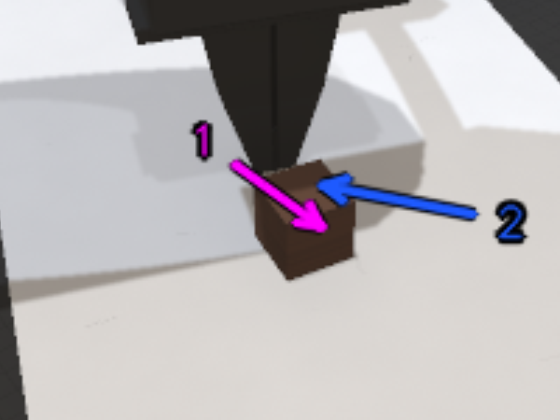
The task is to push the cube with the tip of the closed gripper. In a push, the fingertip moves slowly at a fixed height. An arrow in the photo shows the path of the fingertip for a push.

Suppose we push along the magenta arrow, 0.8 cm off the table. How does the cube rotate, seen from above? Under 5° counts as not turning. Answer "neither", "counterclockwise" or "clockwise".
clockwise
